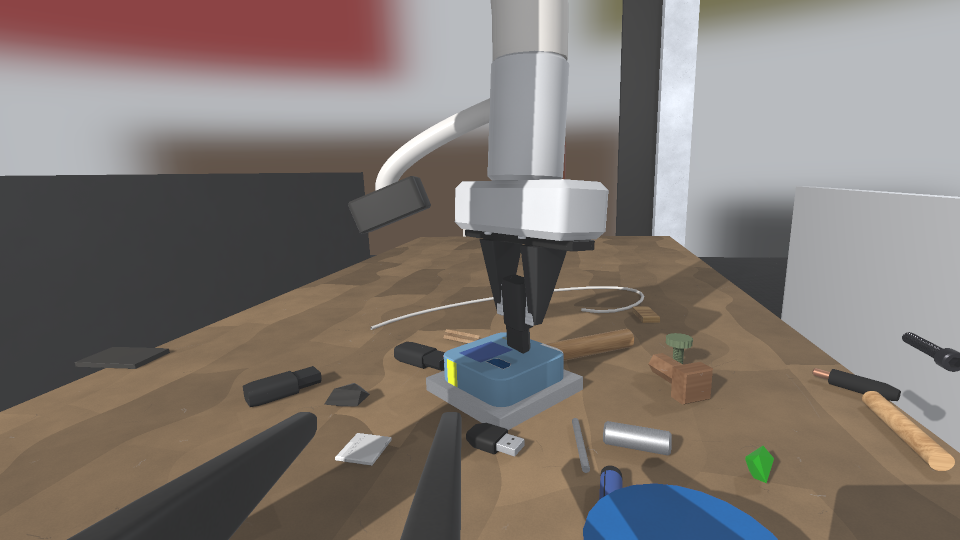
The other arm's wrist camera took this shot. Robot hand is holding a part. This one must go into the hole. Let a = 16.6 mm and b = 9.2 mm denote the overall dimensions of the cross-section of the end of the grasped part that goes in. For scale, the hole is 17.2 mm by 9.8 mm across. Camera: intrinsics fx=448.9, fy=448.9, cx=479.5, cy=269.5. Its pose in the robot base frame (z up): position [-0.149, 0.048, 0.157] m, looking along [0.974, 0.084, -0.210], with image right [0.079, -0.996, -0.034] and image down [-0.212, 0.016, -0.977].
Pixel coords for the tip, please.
(519, 347)
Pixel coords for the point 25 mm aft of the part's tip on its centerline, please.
(518, 315)
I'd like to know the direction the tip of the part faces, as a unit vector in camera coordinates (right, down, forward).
[0.08, 0.94, 0.33]
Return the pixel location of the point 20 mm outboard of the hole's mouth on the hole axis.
(498, 335)
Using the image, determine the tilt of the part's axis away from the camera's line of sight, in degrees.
60.4°
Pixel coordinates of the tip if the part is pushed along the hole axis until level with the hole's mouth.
(520, 356)
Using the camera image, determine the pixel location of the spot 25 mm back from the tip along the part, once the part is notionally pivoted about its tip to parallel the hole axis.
(519, 313)
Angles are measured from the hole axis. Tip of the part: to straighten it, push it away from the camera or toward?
Toward
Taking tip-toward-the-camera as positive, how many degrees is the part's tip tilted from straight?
-7.6 degrees
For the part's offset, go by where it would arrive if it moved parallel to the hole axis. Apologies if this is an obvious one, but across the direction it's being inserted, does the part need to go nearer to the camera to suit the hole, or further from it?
nearer
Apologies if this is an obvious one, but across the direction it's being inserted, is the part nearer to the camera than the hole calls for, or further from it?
further
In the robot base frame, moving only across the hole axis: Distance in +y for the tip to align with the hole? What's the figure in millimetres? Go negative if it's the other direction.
14.1
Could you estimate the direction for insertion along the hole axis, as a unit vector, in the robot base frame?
[0.00, 0.00, -1.00]
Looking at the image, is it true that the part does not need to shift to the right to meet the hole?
Yes
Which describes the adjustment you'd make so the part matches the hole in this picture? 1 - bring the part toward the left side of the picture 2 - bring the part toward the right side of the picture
1
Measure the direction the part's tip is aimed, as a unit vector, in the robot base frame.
[0.13, -0.04, -0.99]
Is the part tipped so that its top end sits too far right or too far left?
left
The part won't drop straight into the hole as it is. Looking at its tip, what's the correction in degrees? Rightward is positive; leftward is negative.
-2.2°
